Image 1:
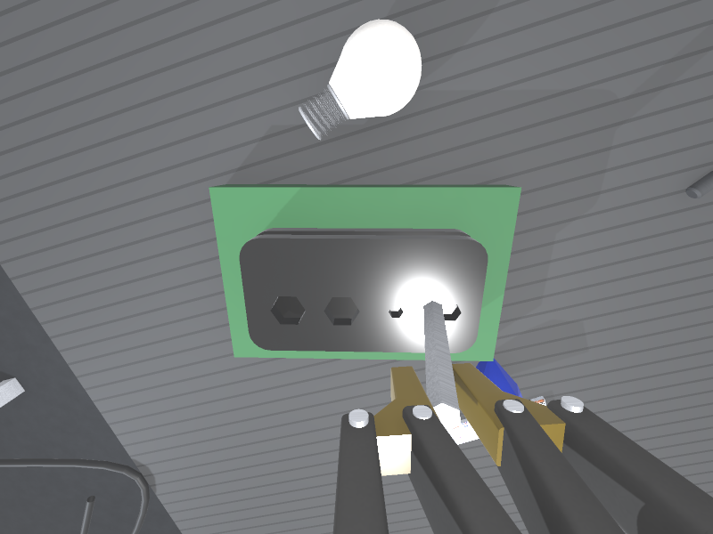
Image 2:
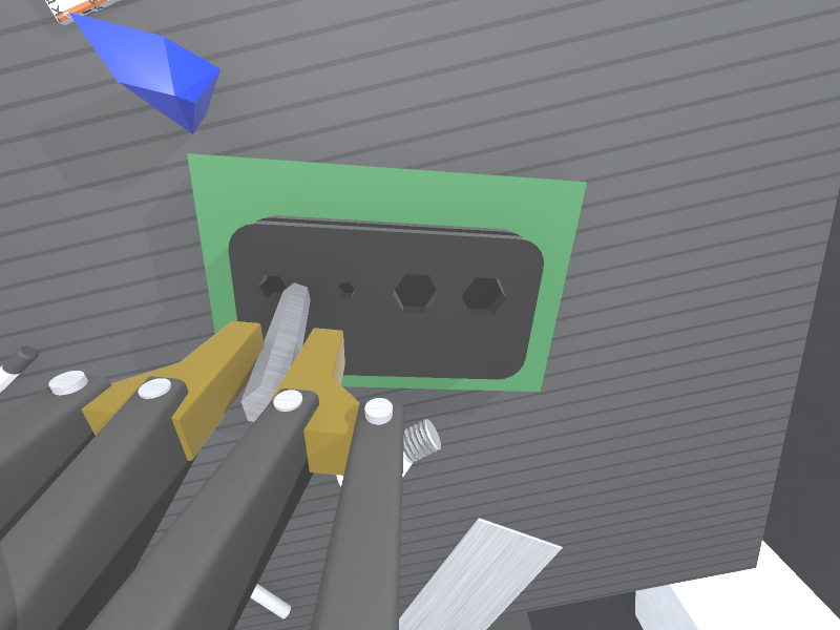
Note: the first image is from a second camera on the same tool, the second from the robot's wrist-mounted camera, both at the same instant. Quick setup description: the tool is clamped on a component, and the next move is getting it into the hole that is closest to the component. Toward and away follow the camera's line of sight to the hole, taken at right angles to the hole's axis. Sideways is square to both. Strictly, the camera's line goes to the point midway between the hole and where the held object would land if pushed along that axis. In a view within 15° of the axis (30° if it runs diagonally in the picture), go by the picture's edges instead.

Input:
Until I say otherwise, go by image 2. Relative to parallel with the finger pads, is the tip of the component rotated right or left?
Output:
left
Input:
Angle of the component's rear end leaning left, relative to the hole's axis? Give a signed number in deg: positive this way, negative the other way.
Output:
-9
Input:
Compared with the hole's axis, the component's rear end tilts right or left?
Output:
right
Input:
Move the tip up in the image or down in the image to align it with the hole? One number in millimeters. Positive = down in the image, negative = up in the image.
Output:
-2.6
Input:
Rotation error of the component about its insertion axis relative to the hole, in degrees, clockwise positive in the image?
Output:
+20
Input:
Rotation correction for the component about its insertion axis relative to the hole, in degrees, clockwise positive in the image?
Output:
-20
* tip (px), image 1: (433, 310)
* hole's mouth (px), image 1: (450, 312)
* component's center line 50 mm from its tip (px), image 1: (440, 381)
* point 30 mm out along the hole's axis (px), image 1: (471, 349)
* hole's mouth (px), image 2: (273, 287)
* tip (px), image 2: (297, 295)
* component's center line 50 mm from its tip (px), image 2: (277, 368)
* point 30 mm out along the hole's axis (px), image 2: (238, 320)
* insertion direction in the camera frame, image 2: [-0.05, -0.38, 0.92]
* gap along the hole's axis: 1.5 mm
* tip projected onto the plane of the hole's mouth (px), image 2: (298, 294)
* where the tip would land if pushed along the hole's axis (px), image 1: (432, 308)
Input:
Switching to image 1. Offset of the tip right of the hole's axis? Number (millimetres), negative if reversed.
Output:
-6.5
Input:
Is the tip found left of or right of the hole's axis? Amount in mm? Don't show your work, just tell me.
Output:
left, 6.5 mm
